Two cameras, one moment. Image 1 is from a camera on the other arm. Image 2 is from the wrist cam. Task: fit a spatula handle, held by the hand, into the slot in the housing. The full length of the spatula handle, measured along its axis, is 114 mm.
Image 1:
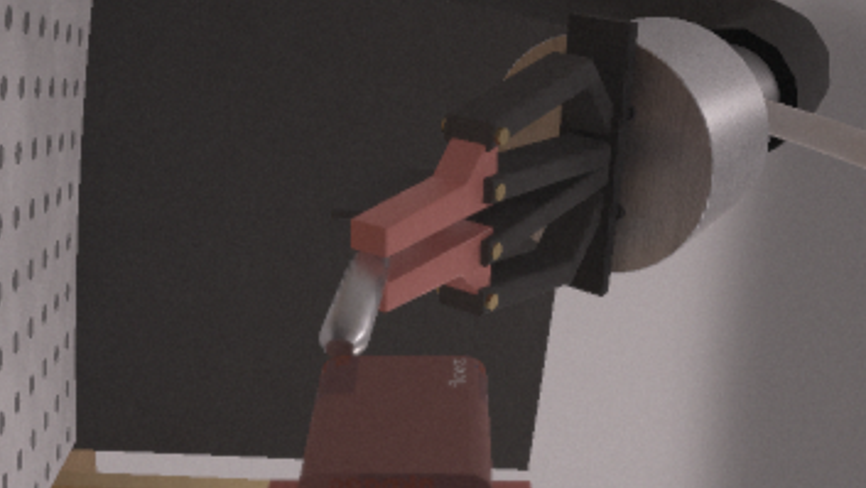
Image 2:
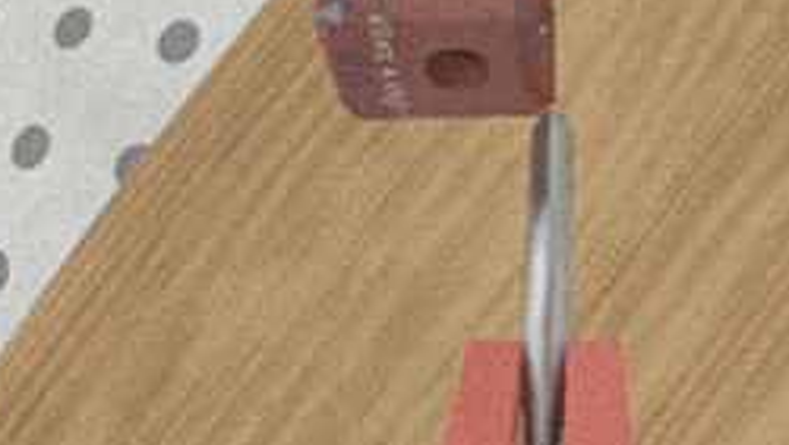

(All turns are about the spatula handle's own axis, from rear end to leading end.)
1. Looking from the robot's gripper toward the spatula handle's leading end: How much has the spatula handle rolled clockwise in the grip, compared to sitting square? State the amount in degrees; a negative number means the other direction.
0
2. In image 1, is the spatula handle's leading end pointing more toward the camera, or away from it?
Toward
